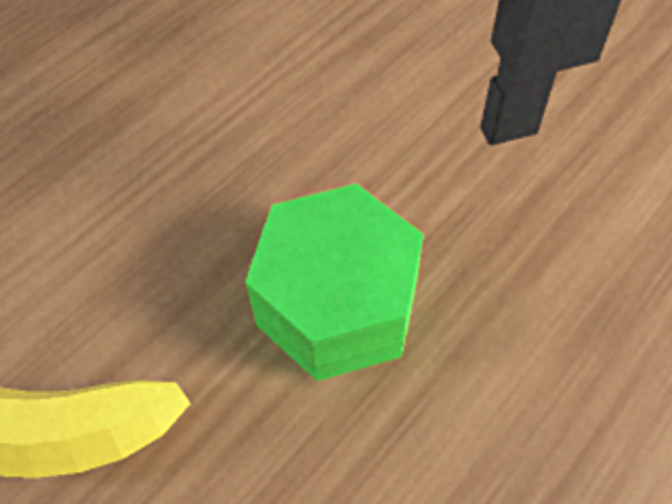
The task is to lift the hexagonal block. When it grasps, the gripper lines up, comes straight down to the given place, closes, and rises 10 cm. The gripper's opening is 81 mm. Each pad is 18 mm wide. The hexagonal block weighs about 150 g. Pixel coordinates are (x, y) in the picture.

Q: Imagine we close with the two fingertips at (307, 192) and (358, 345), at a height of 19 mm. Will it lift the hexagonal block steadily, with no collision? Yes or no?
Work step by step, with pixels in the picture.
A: Way in: a finger hits the hexagonal block at (383, 318).
Answer: No
